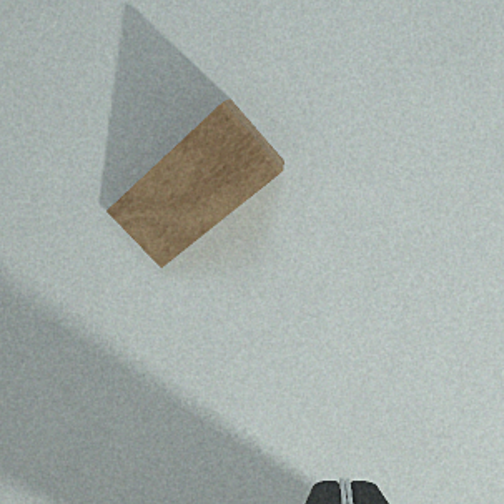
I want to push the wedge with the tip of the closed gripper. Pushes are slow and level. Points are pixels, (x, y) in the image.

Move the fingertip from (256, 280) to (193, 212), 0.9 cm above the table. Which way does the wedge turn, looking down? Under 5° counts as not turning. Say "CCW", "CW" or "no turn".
CW
